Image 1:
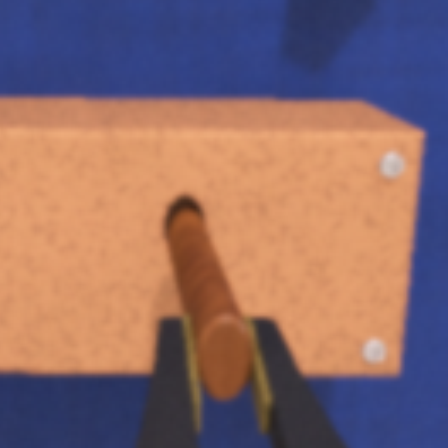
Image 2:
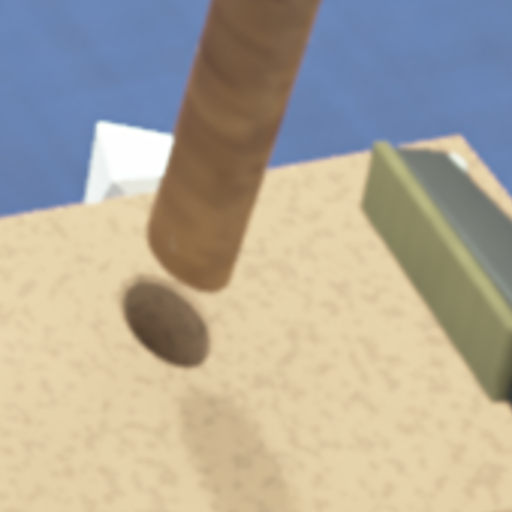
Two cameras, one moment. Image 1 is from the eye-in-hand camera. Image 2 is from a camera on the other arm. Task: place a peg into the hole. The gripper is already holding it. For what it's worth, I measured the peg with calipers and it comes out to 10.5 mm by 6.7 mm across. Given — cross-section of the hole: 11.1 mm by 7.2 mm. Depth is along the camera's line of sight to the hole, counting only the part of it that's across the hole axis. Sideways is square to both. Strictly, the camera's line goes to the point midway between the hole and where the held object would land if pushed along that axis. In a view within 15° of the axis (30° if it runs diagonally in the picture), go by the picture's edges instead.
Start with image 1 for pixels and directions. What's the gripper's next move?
It's lined up and straight, so push it straight in.
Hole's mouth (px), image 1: (184, 227)
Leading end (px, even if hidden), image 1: (186, 239)
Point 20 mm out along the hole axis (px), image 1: (192, 255)
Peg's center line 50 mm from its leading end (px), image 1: (215, 328)
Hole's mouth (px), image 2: (167, 320)
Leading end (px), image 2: (186, 256)
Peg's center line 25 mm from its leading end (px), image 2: (252, 42)
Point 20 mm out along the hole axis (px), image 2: (217, 163)
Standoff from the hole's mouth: 8.5 mm
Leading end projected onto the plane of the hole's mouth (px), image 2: (166, 321)
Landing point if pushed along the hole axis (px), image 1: (183, 228)
